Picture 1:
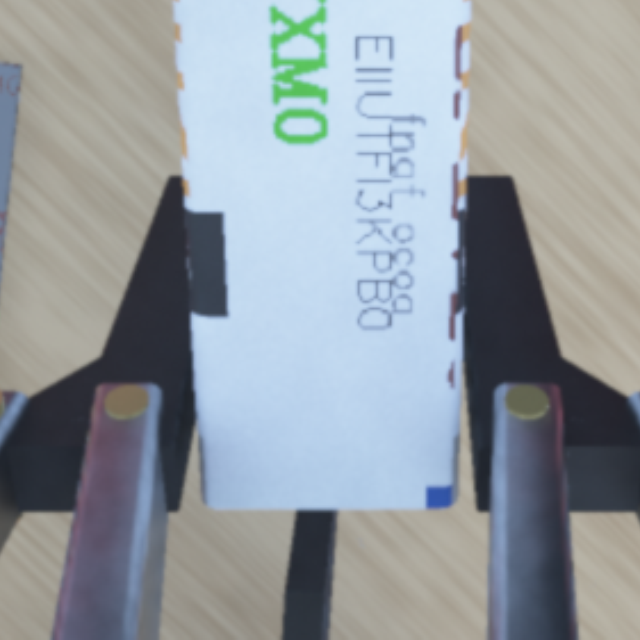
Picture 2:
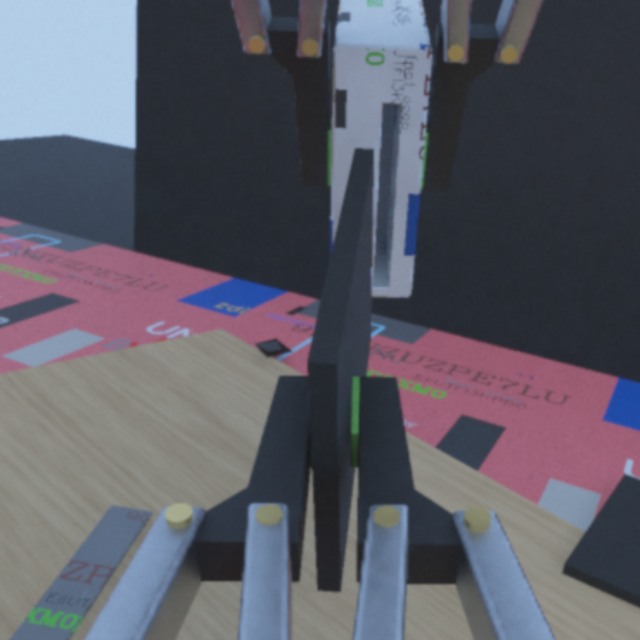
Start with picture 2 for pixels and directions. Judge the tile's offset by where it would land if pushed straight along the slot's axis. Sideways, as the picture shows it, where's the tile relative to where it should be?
Too far left

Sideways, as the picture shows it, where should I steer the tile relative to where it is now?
Further right

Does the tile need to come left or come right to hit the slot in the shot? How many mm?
Right, 6.9 mm

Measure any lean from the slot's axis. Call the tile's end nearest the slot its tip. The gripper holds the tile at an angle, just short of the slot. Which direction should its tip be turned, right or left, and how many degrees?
Left, 4 degrees

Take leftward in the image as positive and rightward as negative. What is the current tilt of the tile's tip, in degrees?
-4°

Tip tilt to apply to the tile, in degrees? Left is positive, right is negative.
+4°

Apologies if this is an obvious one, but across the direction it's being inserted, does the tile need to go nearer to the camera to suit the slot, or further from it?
nearer

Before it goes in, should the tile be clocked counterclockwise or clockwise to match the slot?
clockwise

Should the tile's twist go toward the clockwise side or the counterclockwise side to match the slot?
clockwise

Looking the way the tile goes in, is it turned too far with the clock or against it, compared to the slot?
Against it
